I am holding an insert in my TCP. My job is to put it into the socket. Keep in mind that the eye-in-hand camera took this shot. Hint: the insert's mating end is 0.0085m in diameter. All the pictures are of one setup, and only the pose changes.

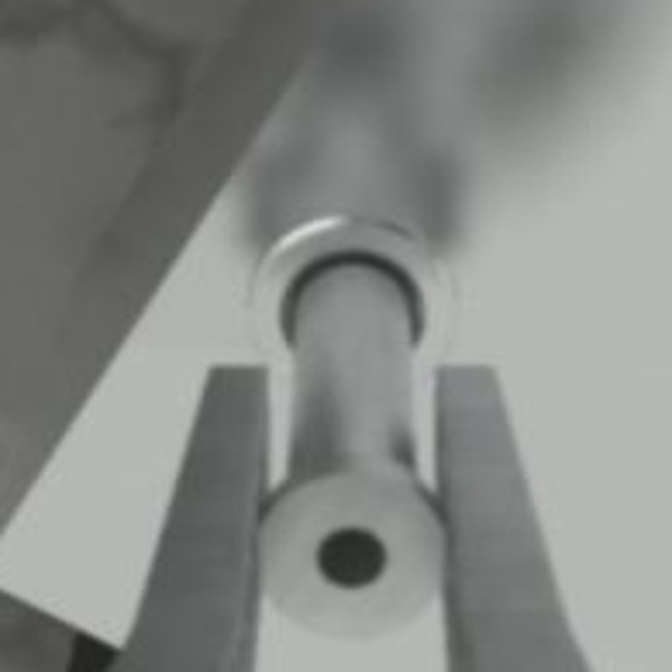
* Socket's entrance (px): (352,315)

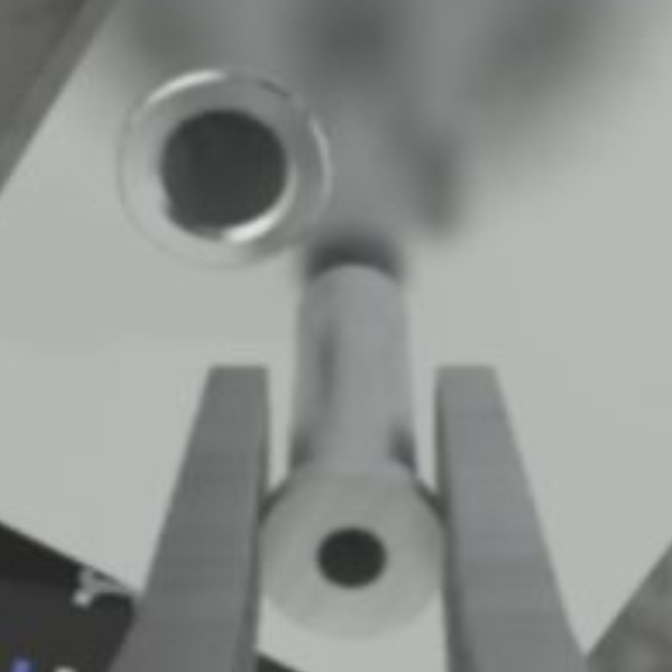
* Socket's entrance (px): (223,174)

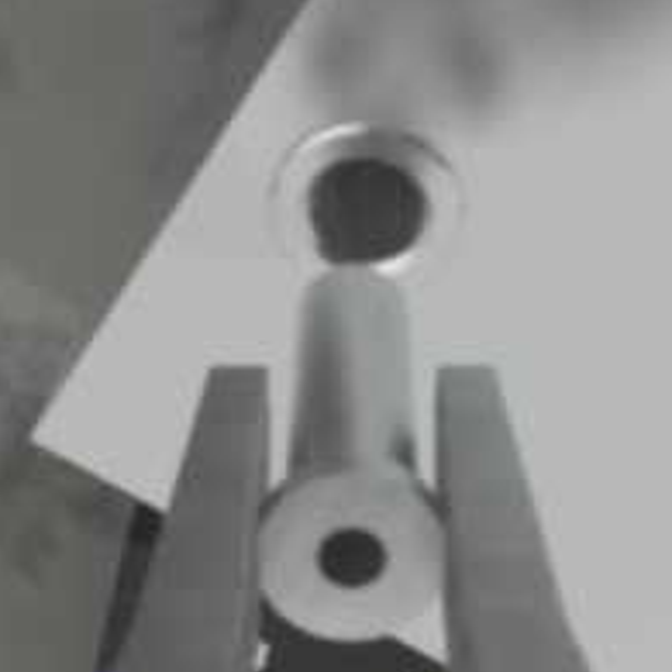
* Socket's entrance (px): (366,215)
